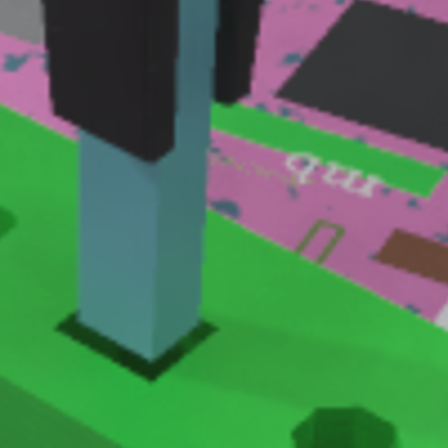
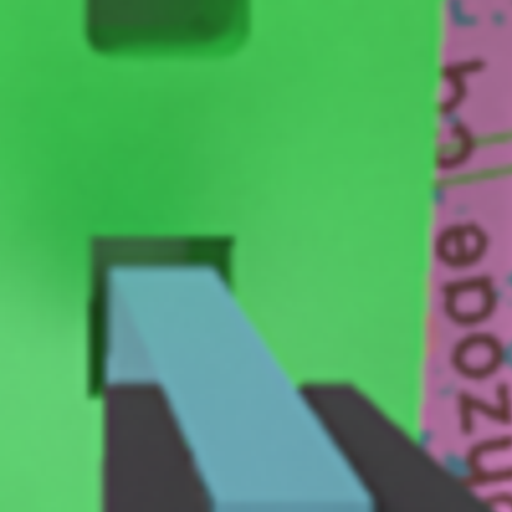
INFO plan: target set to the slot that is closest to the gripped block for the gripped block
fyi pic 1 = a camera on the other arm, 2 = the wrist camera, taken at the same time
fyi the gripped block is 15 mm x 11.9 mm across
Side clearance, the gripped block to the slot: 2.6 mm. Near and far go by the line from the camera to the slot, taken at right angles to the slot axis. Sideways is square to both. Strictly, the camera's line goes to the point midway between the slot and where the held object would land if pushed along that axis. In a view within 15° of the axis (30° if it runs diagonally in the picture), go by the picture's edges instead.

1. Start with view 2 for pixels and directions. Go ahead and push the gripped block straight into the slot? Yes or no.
Yes. It's lined up and straight, so push it straight in.
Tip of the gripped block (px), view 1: (138, 322)
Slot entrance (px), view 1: (136, 328)
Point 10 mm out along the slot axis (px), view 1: (137, 278)
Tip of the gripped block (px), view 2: (159, 329)
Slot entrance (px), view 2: (159, 318)
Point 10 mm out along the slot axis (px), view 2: (173, 345)
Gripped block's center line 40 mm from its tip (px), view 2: (224, 460)
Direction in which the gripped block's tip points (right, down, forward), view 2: [0.00, -0.16, 0.99]
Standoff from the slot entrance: 0.18 cm
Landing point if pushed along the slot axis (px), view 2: (157, 324)
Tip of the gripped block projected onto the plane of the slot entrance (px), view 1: (138, 330)

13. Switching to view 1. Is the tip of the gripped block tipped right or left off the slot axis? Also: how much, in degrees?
0°
